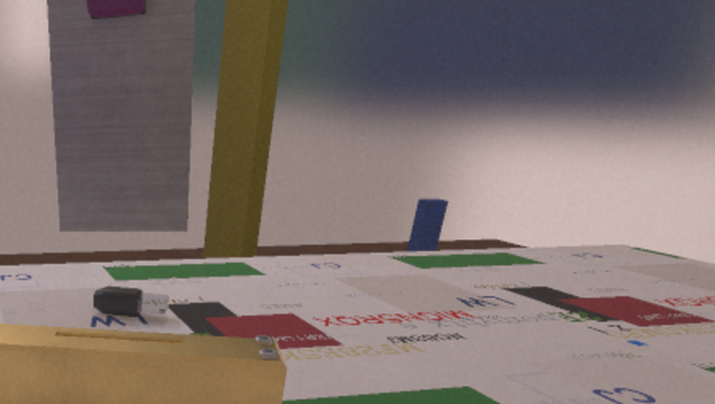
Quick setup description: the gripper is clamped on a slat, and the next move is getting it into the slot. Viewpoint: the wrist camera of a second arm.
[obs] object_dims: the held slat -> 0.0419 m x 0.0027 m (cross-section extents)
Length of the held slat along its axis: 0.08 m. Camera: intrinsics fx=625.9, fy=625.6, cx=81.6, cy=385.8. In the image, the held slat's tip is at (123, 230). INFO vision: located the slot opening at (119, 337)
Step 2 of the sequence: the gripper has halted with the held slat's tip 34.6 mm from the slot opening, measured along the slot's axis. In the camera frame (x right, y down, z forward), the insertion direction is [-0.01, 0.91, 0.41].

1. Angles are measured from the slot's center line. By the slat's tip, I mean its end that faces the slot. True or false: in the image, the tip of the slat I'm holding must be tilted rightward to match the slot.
False

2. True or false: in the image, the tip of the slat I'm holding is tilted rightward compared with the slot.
True

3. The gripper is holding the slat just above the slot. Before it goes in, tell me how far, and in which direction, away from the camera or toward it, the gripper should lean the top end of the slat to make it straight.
3 degrees, away from the camera

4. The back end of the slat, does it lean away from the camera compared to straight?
No

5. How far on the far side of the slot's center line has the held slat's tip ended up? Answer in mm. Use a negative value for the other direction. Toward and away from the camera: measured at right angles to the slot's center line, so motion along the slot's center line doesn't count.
7

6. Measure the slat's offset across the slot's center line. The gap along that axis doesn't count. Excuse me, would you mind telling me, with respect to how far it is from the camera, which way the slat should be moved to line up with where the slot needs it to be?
Nearer the camera

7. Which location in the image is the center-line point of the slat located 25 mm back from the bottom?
(122, 150)

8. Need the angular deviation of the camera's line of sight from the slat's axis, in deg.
77

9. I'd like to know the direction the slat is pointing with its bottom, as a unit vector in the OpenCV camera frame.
[0.04, 0.89, 0.45]

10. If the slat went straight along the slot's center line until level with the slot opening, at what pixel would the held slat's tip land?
(119, 330)

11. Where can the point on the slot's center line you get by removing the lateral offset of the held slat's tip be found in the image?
(123, 234)

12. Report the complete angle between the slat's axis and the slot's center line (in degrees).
4
